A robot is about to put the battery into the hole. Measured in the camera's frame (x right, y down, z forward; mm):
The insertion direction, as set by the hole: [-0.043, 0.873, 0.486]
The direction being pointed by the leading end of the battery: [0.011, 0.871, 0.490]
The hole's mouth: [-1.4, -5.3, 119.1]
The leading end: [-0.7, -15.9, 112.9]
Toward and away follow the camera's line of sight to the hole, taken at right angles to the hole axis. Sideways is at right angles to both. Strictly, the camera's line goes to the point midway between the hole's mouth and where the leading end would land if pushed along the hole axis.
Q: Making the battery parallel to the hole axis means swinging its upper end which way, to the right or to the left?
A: right
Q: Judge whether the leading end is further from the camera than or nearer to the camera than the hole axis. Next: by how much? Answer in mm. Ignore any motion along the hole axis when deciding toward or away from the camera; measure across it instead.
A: 0 mm
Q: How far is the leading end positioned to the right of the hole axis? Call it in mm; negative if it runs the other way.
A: 0
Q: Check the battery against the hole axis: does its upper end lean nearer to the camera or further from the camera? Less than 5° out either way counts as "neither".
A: neither
